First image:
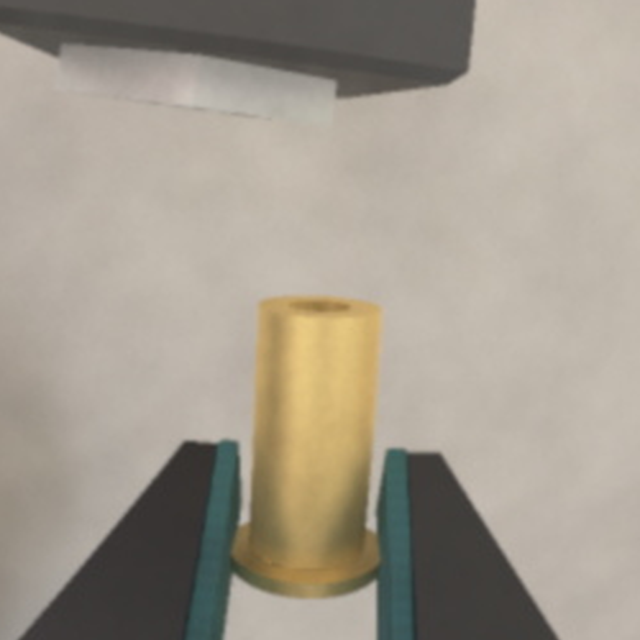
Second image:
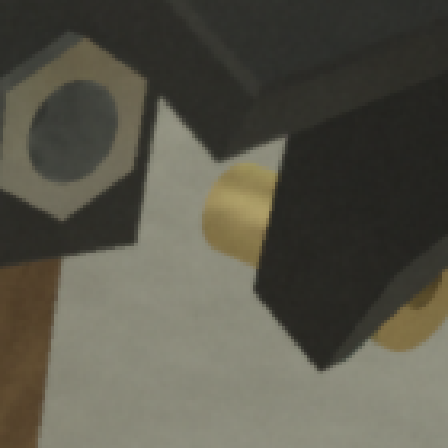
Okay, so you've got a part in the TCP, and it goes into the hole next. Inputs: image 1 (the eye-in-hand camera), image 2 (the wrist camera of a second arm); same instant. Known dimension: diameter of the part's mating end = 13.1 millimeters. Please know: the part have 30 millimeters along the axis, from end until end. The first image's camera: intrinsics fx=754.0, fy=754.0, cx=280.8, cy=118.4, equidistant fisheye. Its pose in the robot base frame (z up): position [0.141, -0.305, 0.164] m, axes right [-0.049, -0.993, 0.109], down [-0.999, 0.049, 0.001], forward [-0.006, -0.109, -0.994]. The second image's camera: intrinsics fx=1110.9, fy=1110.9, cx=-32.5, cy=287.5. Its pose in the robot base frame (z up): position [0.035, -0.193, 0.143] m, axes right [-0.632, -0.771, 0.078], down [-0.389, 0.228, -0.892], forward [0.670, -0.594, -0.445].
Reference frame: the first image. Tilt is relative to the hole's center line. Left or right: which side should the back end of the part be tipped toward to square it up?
Left

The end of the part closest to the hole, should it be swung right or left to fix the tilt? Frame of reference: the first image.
It should be swung right.

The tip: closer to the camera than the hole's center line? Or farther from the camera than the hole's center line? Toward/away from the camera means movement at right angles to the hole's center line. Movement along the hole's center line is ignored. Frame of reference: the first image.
Farther

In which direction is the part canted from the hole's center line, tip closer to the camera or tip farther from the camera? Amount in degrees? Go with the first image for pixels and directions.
3 deg farther
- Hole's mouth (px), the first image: (193, 108)
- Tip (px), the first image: (320, 305)
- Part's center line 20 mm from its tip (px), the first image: (310, 479)
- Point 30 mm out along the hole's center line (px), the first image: (157, 411)
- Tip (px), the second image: (235, 207)
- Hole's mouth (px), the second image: (73, 132)
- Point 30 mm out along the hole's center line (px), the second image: (208, 209)
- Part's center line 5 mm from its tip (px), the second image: (262, 218)
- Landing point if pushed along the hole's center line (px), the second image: (153, 162)
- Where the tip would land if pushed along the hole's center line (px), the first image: (344, 129)
